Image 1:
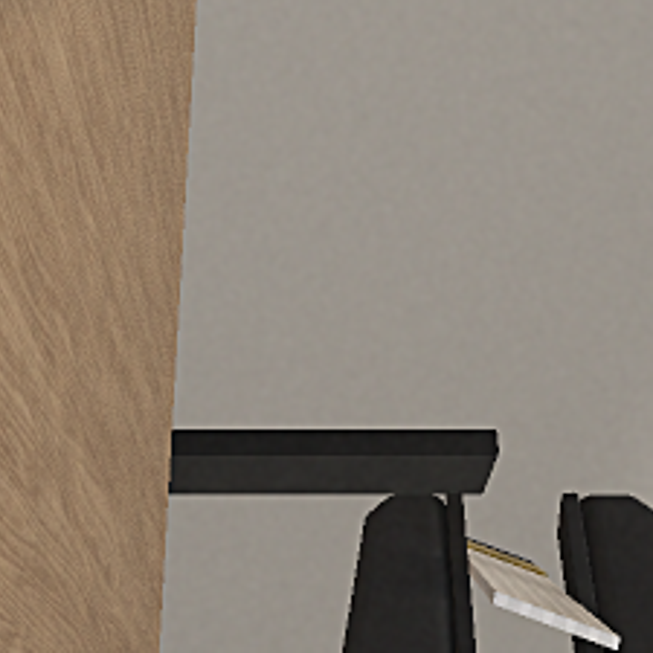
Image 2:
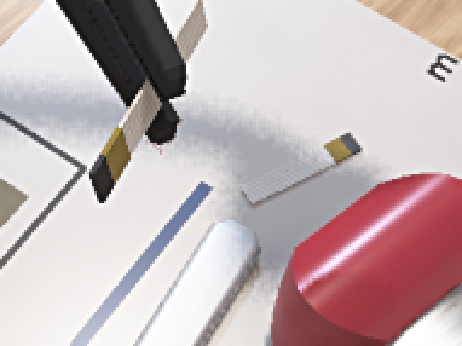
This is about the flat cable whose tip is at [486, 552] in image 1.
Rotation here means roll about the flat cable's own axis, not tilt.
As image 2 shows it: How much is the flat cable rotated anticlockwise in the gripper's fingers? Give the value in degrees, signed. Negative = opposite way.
19

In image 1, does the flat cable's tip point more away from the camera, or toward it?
away
